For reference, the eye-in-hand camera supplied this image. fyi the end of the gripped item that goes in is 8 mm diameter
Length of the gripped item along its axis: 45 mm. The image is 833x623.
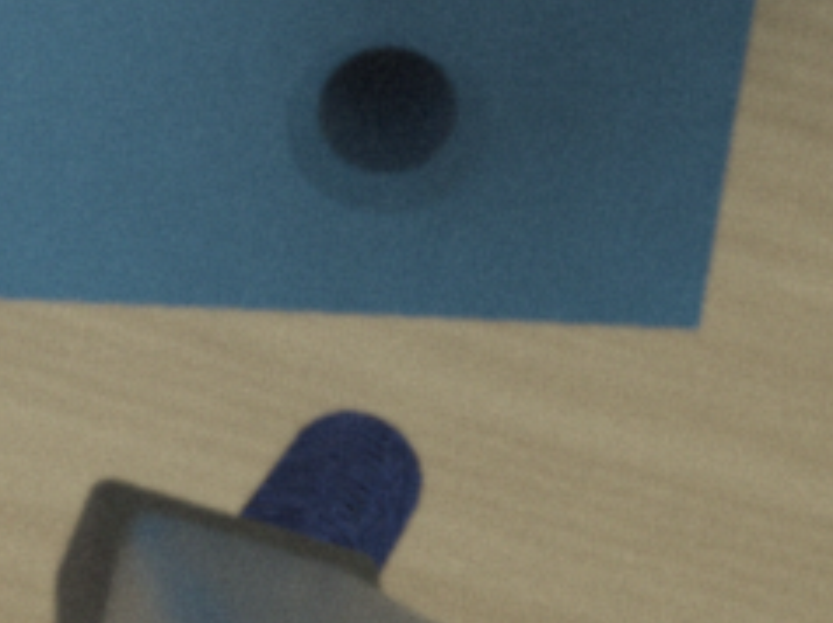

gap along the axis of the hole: 23.8 mm
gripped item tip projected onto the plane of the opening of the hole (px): (366, 259)
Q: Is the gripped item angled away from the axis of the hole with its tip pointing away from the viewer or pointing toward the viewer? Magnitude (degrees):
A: away, 12.7°
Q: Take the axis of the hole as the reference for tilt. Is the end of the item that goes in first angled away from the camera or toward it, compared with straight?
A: away
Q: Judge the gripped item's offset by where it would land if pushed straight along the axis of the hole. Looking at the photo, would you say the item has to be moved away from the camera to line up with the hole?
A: No
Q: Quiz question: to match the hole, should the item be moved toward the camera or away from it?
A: Toward it
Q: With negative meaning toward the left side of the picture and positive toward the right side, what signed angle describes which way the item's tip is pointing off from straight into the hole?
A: +12.3°
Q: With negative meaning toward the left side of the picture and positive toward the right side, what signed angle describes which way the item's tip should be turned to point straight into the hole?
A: -12.3°
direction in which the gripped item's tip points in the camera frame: [0.35, -0.37, 0.86]
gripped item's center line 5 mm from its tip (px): (332, 508)
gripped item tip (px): (354, 473)
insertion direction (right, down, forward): [0.14, -0.58, 0.80]
